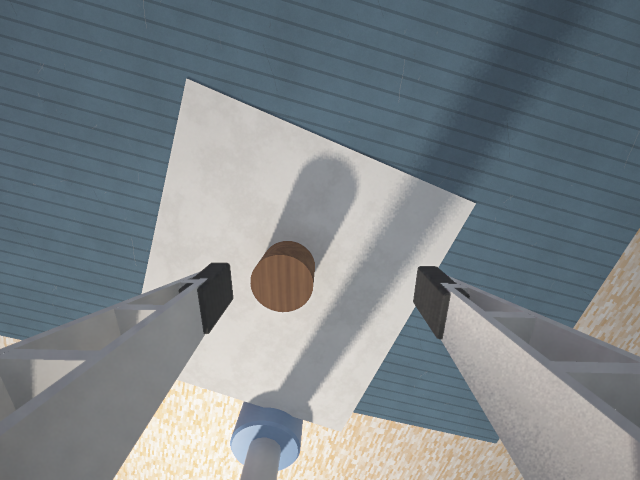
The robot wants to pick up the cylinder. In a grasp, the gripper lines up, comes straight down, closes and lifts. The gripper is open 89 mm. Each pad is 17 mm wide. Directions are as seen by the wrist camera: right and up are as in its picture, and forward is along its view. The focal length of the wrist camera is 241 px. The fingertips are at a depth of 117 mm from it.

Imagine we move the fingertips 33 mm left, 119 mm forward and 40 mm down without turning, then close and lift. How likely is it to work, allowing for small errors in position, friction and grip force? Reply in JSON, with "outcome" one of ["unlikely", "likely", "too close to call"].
{"outcome": "unlikely"}
